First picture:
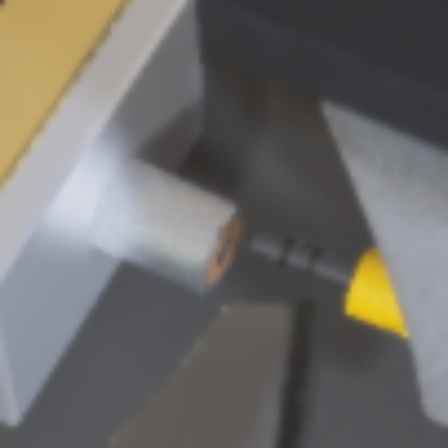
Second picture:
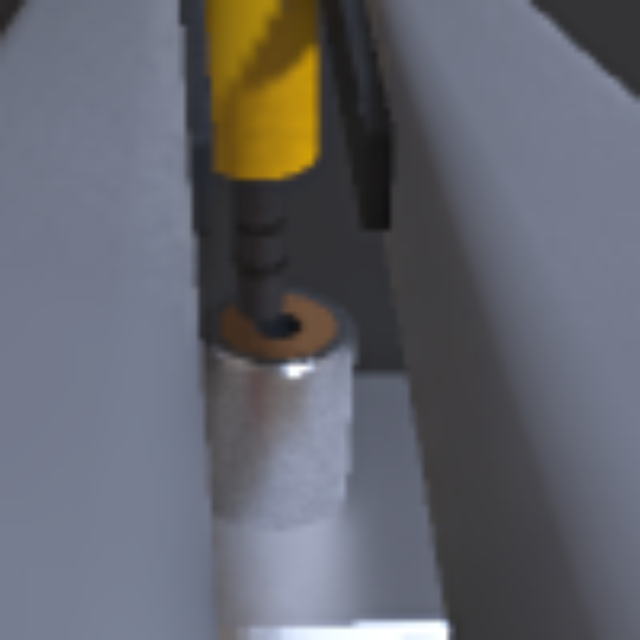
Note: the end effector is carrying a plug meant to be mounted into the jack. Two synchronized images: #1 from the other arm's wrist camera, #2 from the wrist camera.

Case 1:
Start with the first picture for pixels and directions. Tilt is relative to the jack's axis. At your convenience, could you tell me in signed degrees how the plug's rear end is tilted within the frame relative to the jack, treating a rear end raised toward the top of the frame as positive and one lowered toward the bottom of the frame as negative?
+3°
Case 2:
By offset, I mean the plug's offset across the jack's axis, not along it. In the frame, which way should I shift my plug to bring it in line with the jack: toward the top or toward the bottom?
bottom
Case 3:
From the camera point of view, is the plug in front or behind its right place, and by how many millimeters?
In front, 1.8 mm
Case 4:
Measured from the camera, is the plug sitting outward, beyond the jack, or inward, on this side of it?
Inward
